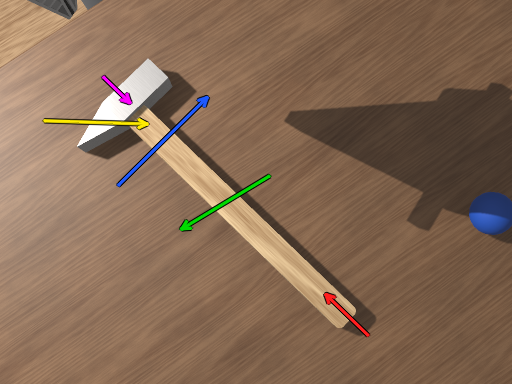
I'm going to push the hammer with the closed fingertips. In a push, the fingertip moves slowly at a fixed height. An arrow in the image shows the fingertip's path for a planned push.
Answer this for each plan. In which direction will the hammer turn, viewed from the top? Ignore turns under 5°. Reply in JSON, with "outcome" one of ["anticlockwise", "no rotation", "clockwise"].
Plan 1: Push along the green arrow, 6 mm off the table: {"outcome": "clockwise"}
